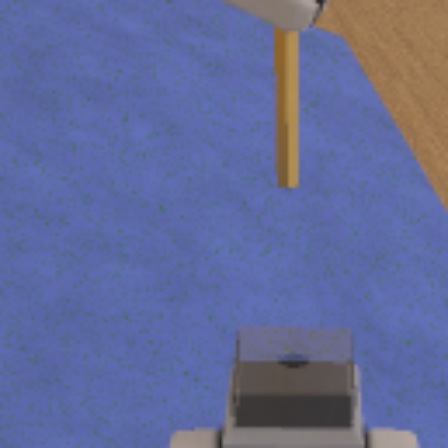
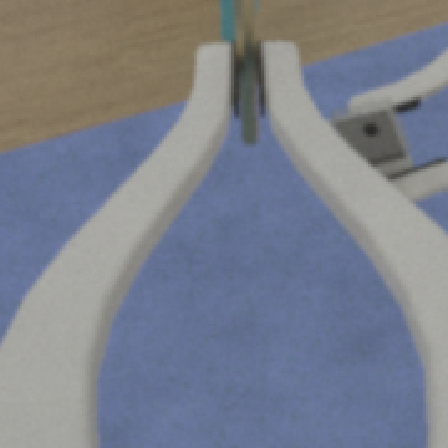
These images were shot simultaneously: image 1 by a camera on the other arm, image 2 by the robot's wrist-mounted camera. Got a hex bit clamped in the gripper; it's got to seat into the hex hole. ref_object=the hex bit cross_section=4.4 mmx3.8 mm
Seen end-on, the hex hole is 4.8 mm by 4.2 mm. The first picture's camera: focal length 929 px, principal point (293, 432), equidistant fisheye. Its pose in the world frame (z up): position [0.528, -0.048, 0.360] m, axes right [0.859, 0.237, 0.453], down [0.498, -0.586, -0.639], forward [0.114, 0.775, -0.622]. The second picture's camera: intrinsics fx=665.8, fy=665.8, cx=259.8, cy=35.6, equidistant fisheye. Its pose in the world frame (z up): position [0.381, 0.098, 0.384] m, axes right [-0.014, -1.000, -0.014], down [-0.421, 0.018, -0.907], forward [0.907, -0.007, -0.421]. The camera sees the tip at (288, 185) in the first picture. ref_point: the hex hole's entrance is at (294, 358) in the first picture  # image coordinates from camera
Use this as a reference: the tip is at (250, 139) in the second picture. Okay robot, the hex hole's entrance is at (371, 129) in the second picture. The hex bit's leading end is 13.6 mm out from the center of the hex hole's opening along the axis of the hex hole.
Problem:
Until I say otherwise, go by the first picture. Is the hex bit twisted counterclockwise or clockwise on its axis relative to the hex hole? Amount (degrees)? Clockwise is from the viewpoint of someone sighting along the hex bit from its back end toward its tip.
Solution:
Unclear from this view: somewhere between 26° clockwise and 13° counterclockwise. I'd look again from closer, or from another side.

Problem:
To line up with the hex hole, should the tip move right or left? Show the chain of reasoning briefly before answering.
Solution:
Tip at (288, 185), hex hole at (294, 358)
Gap along the axis ≈ 13.6 mm
Pushed straight in, it lands at (288, 254)
Its miss has a component of 5.1 px left
Scale that way ≈ 6.04 px/mm
Offset = 5.1 / 6.04 = 0.8 mm
=> Right

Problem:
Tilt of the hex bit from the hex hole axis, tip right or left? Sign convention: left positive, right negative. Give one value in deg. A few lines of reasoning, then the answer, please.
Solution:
Tip at (288, 185)
20 mm back along its center line: (286, 75)
If it were straight, that would be at (287, 75)
The difference has a component of 0.7 px left
At about 6.01 px/mm, that's 0.7 / 6.01 = 0.1 mm
Its back end leans asin(0.1 / 20) = 0° that way
=> 0

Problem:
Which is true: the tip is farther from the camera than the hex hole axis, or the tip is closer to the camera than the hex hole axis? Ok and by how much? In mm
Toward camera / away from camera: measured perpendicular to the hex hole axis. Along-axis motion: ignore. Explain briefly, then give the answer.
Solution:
The first picture: tip at (288, 185), hex hole at (294, 358)
The second picture: tip at (250, 139), hex hole at (371, 129)
Let g be the gap along the axis, d the offset away from the first picture's camera, and s the offset to the right in the first picture
s ≈ -0.8 mm
In the first picture it looks 30.6 mm out along the axis: 0.84 g + 0.54 d = 30.6
In the second picture it looks -29.2 mm across the axis (right is positive): -0.83 d - 0.55 s = -29.2
Solving: g = 13.5 mm, d = 35.7 mm
=> 35.7 mm farther
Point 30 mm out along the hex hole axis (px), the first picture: (293, 170)
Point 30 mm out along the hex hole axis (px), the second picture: (387, 69)
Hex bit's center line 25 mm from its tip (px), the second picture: (248, 86)
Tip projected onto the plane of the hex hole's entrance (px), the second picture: (251, 162)
